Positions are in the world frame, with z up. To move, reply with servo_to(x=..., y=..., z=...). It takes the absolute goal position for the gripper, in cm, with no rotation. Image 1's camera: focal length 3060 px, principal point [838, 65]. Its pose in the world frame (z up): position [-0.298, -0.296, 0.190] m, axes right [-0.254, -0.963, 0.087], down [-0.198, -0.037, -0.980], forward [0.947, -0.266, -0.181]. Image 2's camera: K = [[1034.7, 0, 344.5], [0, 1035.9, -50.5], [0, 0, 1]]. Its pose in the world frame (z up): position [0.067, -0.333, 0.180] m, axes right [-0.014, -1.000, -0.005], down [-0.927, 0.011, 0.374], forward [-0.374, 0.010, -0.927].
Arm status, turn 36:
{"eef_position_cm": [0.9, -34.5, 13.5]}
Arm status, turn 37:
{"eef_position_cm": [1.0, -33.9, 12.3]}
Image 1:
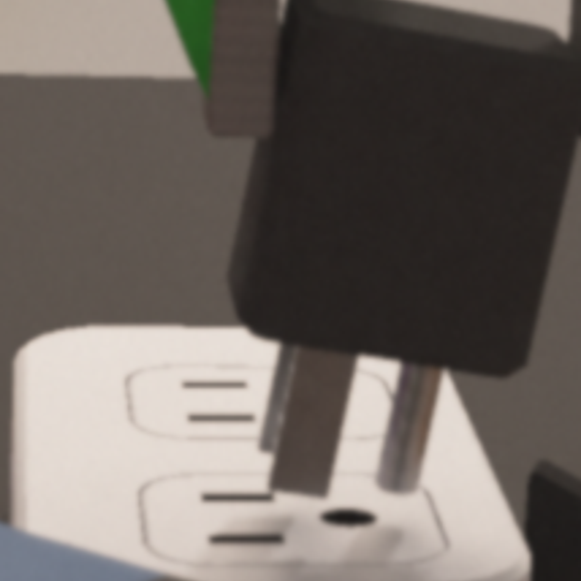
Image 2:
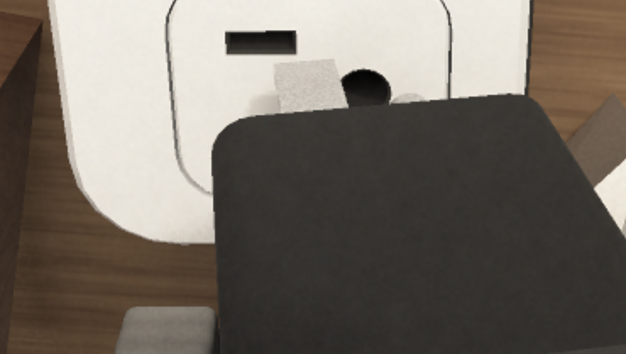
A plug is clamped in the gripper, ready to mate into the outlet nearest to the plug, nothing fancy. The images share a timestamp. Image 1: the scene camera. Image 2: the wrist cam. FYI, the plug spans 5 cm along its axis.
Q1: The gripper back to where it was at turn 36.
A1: servo_to(x=0.9, y=-34.5, z=13.5)
